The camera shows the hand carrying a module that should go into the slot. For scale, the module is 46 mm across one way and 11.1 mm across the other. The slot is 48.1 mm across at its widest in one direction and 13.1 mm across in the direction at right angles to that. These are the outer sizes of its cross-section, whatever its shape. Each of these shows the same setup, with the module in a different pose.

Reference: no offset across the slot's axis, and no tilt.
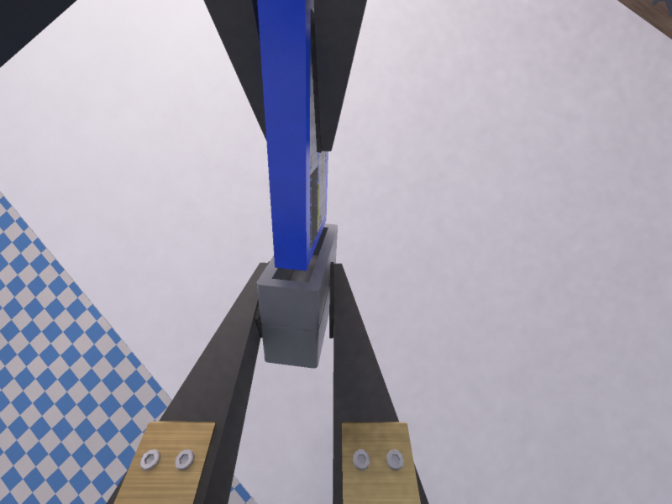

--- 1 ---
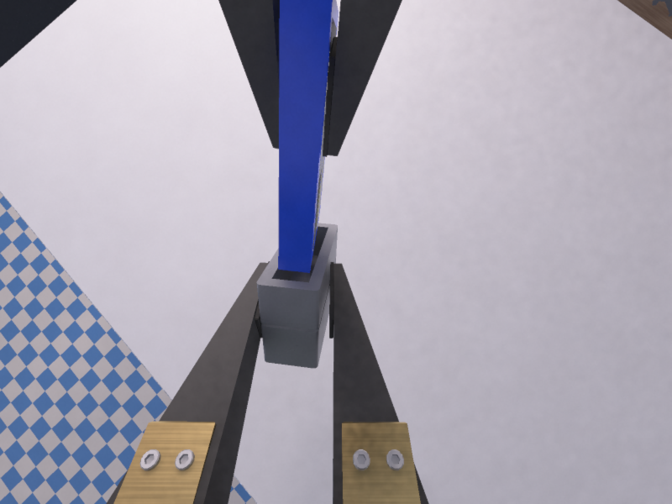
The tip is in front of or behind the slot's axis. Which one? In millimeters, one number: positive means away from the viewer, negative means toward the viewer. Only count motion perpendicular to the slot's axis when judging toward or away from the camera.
2.2
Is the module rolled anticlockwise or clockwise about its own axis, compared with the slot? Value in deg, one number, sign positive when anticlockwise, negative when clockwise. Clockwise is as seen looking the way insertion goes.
5
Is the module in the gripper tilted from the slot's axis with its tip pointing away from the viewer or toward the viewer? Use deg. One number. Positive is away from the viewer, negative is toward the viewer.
6
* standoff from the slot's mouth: 3.9 mm

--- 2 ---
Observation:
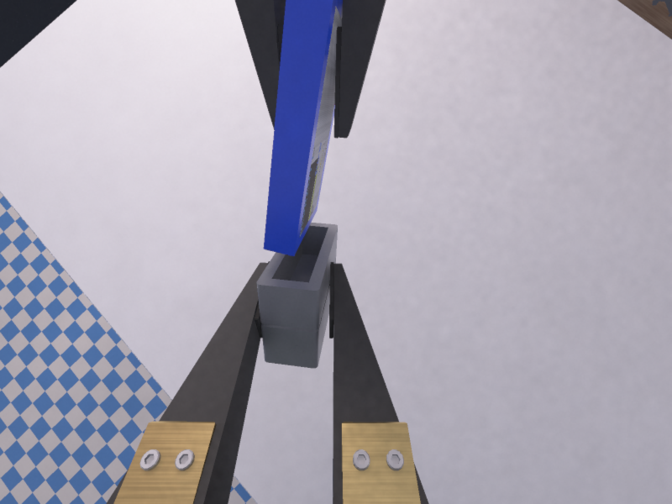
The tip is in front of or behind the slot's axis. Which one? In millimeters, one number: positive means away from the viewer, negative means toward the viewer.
6.0
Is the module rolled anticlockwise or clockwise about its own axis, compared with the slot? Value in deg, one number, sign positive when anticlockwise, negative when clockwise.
0
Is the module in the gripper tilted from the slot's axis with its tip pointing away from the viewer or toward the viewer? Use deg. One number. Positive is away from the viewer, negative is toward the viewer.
2
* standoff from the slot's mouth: 6.9 mm

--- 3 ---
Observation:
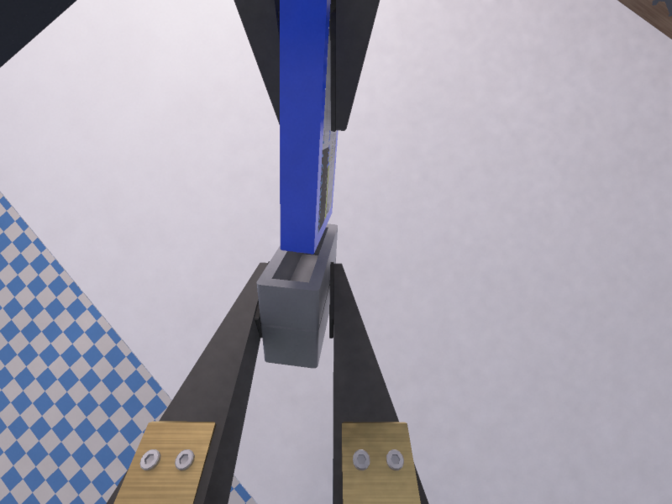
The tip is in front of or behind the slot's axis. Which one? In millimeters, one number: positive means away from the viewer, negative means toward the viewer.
-2.8
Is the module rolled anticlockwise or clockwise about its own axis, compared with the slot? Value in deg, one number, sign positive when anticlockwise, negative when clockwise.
0
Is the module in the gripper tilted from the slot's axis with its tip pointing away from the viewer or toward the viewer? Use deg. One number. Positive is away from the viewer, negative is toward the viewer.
-4
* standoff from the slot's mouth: 10.1 mm

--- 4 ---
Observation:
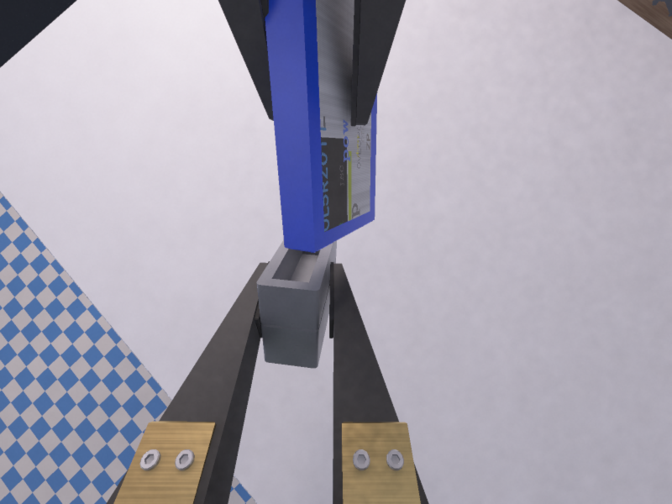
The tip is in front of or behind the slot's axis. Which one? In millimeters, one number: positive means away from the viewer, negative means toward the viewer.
-12.0
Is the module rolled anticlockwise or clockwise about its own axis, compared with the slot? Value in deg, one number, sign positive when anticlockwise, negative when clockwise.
-22
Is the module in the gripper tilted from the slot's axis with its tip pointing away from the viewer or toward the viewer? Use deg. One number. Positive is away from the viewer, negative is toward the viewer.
-10
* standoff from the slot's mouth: 13.2 mm
